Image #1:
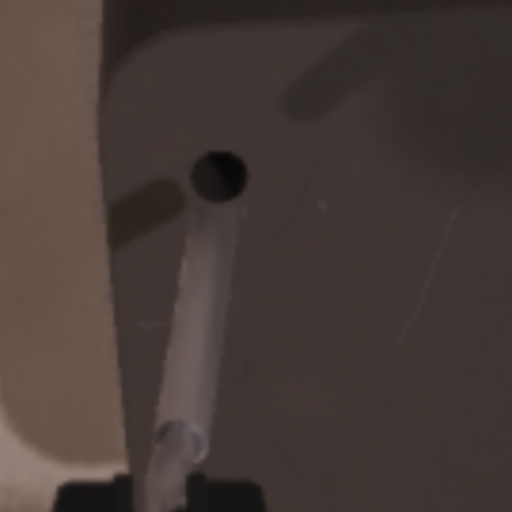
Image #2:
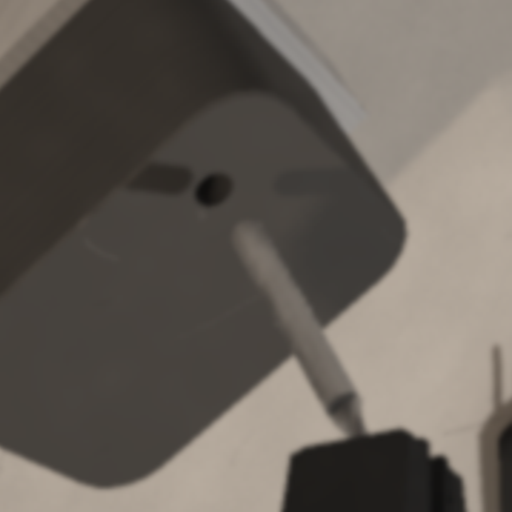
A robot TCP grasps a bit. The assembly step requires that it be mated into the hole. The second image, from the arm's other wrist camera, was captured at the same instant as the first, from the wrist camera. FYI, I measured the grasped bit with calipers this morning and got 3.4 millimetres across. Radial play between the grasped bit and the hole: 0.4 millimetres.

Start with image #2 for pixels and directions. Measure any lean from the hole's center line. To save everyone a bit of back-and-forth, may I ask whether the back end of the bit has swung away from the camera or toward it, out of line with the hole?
Toward
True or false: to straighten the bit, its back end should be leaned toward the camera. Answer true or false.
false
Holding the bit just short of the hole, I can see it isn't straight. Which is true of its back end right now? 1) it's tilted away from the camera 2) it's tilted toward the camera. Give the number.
2
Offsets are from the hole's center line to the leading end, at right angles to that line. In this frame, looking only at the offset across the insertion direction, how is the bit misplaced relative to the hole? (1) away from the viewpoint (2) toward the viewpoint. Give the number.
2
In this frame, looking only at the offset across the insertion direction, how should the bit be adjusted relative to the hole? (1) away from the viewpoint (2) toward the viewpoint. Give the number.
1
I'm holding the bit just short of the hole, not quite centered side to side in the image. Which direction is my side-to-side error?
Rightward.
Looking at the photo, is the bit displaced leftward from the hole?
No
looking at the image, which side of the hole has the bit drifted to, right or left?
right
